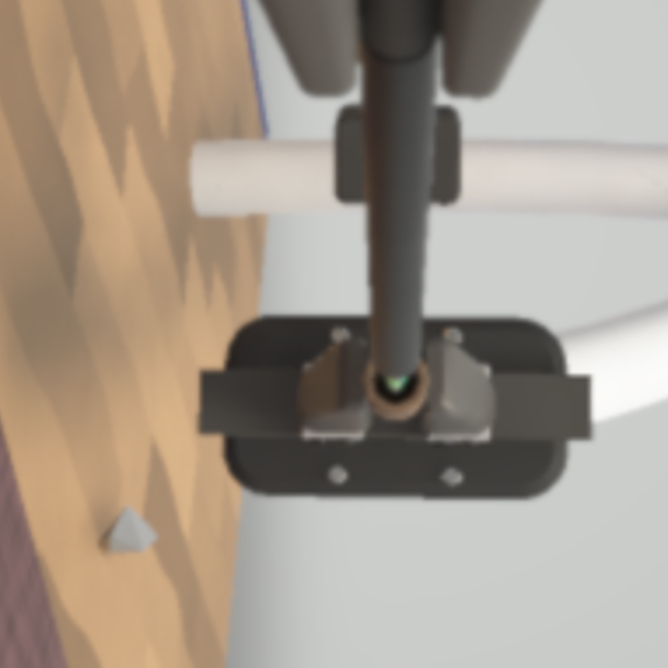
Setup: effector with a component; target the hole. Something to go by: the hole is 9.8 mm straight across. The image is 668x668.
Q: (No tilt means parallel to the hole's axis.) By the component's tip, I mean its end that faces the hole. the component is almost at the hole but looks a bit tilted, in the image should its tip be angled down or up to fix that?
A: its tip should be angled up.
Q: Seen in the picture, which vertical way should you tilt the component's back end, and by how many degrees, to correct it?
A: Down, 12.3°
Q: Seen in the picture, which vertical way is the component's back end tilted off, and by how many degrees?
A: Up, 12.3°
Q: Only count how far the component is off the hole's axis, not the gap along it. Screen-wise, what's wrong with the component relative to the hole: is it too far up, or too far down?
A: It's too far down on the screen.
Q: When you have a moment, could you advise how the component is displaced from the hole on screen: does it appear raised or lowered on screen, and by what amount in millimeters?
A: Lowered, 3 mm
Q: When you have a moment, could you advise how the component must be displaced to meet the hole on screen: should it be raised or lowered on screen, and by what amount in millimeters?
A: Raised, 3 mm
